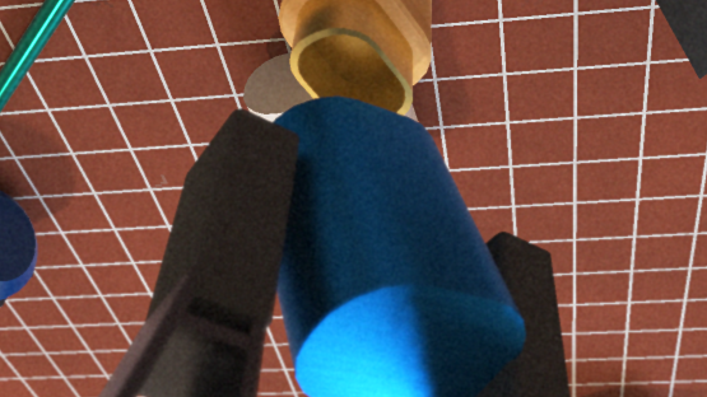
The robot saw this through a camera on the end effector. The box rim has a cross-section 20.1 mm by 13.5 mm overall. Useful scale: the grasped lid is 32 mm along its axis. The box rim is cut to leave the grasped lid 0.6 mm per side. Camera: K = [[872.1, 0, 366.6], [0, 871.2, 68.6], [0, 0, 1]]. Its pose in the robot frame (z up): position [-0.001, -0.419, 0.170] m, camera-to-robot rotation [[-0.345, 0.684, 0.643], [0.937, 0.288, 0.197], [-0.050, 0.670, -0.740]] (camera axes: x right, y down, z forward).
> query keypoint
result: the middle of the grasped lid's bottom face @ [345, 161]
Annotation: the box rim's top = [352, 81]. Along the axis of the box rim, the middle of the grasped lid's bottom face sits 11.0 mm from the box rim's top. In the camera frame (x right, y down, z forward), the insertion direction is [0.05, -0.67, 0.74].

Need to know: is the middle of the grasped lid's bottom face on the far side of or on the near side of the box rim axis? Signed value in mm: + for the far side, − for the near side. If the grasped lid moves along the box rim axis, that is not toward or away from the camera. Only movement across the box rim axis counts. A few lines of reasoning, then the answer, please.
Leading end at [345, 161], box rim at [352, 81]
Gap along the axis ≈ 11.0 mm
Pushed straight on, it lands at [350, 104]
Its miss has a component of 23.8 px to the far side
Scale that way ≈ 5.0 px/mm
Offset = 23.8 / 5.0 = 4.8 mm
Answer: 4.8
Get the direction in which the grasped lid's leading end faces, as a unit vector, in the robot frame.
[0.21, -0.24, -0.95]
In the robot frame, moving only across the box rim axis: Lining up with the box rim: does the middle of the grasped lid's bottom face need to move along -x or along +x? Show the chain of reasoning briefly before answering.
Move right ≈ -0.1 mm, along [-0.27, 0.96, 0.00]
Move to the far side ≈ -4.8 mm, along [0.96, 0.27, 0.00]
x: -0.1 × -0.27 + -4.8 × 0.96 = -4.6 mm
Answer: -x
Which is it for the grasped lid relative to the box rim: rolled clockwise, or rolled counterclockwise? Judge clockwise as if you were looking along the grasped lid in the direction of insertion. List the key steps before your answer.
Across its leading end, its midline runs from [311, 212] to [382, 106]
Matched to the box rim, that would run from [287, 200] to [404, 121]
So it's rolled about 26° counterclockwise
Answer: Counterclockwise
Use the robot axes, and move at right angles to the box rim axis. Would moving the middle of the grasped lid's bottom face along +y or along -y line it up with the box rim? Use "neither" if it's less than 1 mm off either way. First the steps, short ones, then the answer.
Move right ≈ -0.1 mm, along [-0.27, 0.96, 0.00]
Move to the far side ≈ -4.8 mm, along [0.96, 0.27, 0.00]
y: -0.1 × 0.96 + -4.8 × 0.27 = -1.4 mm
Answer: -y
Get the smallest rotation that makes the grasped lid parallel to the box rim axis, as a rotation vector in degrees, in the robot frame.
[14, 12, 0]
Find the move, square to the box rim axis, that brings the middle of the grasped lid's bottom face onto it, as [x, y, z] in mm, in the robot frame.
[-4.5, -1.4, 0.0]
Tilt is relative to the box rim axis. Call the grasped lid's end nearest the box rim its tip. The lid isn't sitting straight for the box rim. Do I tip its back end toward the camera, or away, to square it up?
Away
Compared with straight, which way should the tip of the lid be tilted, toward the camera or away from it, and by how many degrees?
Toward the camera, 8°
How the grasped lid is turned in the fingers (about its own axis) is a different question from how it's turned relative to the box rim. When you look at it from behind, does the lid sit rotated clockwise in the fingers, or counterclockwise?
counterclockwise
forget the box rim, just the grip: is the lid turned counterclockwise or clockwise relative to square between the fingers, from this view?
counterclockwise
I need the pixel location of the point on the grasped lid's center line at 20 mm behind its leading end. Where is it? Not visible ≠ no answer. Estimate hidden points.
[384, 269]
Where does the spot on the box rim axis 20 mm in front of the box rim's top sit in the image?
[342, 189]
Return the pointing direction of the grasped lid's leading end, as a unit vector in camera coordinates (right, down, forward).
[-0.25, -0.56, 0.79]
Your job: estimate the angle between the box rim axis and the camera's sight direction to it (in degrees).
43°
